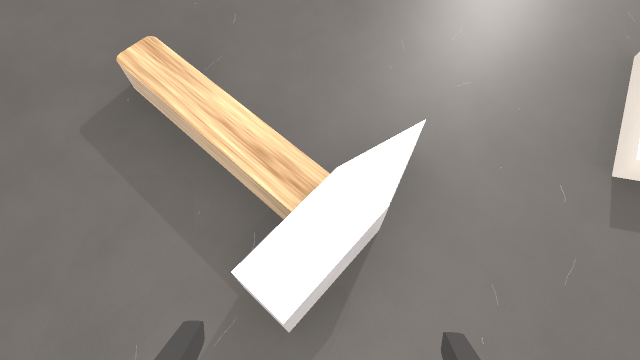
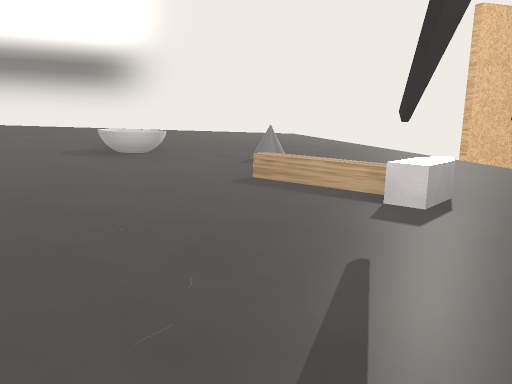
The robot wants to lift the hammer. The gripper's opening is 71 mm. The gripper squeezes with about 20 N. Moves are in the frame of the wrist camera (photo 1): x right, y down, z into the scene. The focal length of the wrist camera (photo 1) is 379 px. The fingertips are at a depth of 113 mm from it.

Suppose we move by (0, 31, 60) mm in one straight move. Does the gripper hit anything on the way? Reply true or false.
true
